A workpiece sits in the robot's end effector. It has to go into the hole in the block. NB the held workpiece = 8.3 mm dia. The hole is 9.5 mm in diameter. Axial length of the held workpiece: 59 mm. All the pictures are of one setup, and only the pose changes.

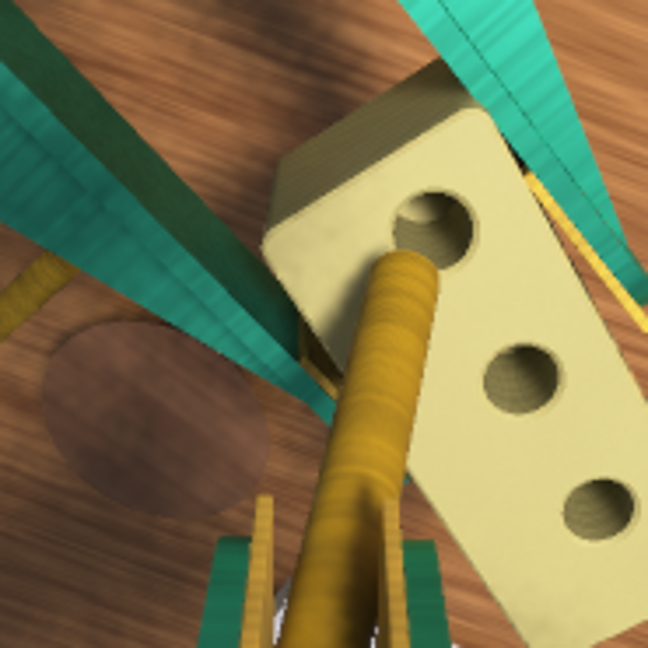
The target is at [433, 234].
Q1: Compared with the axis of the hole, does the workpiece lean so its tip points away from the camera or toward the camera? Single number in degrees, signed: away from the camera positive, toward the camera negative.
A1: -16
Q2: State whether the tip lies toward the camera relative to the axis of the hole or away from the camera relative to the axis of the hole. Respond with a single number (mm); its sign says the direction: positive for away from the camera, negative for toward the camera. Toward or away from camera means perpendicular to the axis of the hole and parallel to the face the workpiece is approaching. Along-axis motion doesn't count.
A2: 3.0
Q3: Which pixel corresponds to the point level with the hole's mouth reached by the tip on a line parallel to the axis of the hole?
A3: [402, 265]

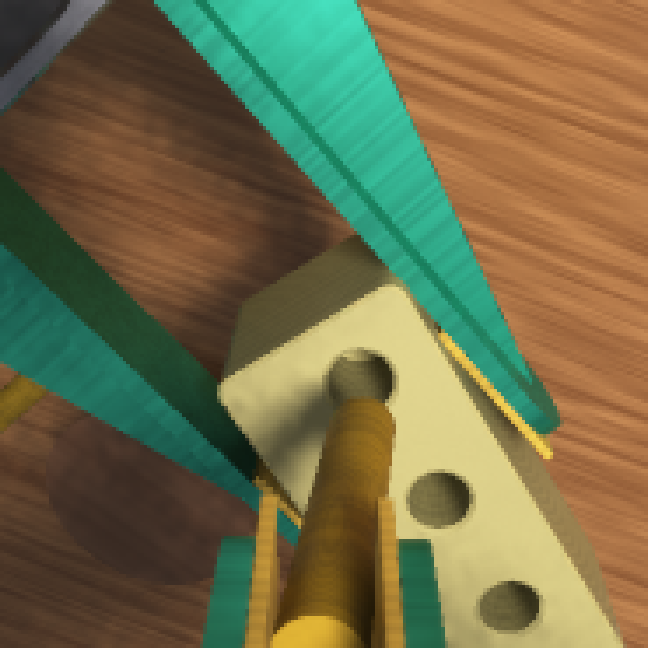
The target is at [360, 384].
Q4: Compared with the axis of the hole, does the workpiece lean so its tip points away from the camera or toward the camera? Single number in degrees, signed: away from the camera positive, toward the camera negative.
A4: 6
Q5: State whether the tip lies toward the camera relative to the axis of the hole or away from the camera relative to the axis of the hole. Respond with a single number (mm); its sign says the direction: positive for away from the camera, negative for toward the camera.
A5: -2.5
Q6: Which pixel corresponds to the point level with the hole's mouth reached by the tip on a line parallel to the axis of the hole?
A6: [362, 367]

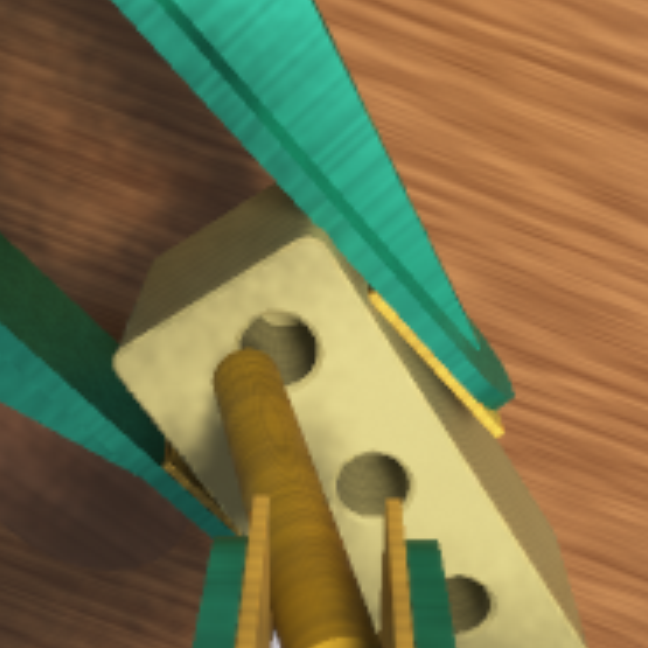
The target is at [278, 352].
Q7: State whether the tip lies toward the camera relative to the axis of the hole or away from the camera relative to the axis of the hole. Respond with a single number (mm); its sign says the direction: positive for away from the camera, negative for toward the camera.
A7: 3.8
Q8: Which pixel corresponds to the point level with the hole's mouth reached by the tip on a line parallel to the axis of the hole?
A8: [247, 377]

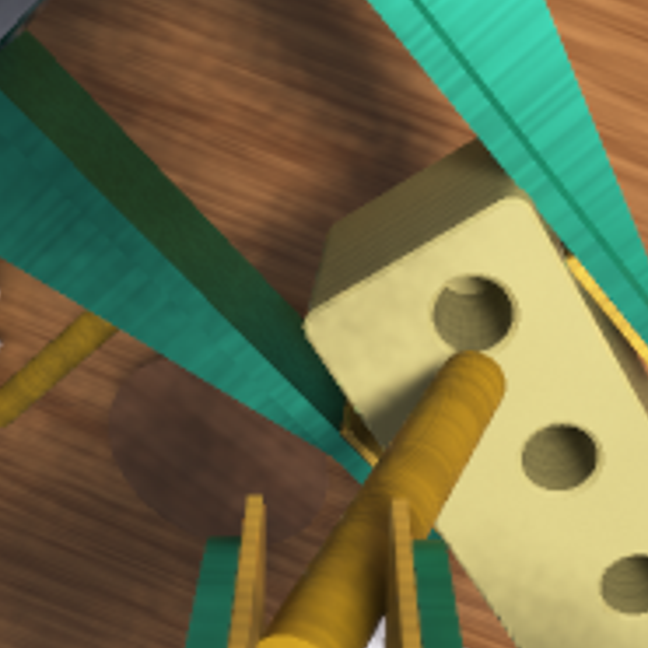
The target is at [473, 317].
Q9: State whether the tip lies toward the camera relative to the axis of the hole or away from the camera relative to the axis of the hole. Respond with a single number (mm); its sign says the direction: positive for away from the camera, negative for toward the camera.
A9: 7.8
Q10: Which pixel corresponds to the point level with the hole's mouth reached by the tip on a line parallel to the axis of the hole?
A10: [472, 378]

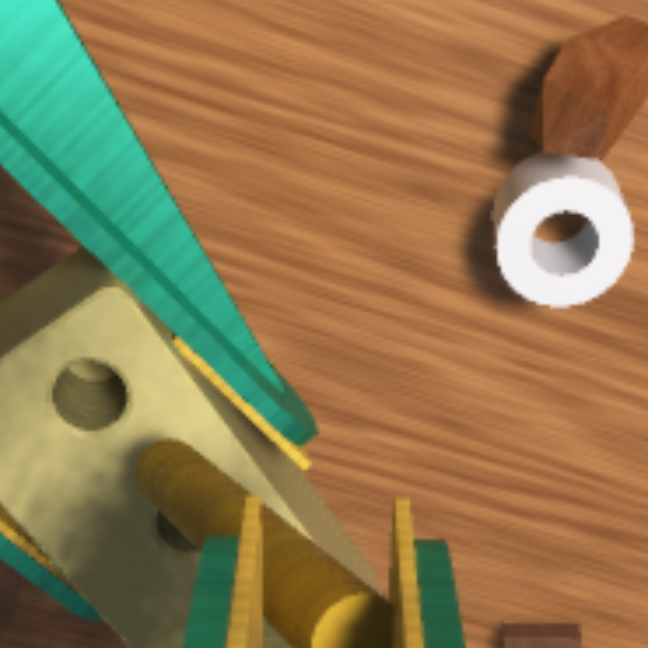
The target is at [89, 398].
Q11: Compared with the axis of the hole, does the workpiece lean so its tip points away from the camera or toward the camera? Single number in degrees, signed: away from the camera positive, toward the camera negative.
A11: 9
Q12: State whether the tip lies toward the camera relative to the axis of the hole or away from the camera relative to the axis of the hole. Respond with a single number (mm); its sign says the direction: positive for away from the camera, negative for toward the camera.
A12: 5.4
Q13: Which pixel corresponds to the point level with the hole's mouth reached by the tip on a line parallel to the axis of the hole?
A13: [166, 439]

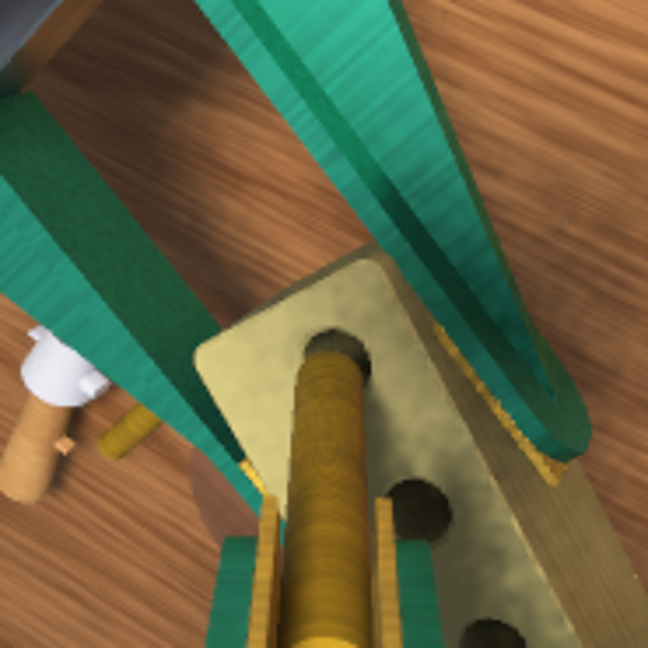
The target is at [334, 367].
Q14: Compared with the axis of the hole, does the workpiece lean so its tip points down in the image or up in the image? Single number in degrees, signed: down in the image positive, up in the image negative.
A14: -5
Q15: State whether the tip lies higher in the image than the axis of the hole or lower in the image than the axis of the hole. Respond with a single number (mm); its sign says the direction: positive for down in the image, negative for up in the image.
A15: -0.4
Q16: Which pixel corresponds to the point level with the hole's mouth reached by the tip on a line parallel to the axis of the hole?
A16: [348, 365]

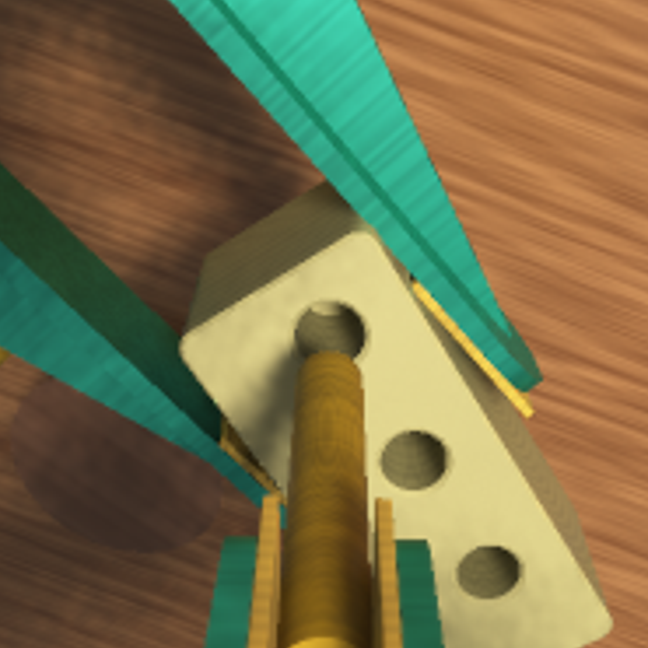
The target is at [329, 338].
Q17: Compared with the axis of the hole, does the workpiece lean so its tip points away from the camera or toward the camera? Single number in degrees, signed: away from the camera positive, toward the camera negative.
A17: 0
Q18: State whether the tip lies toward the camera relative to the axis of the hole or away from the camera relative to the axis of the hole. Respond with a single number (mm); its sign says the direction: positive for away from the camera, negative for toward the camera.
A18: 0.0
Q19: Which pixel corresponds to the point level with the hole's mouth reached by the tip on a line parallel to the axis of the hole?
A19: [329, 338]

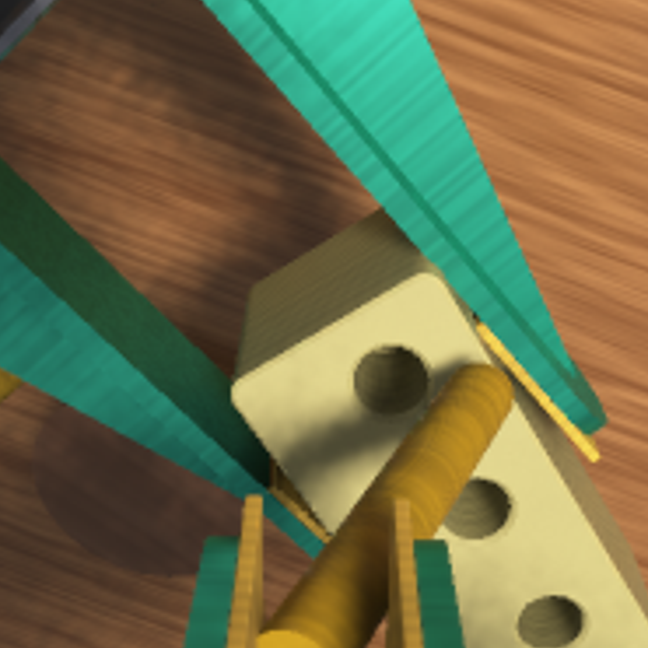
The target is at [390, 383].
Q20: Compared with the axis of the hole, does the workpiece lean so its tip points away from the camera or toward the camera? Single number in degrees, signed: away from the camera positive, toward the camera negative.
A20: 5
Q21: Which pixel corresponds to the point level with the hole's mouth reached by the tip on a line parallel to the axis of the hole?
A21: [475, 374]
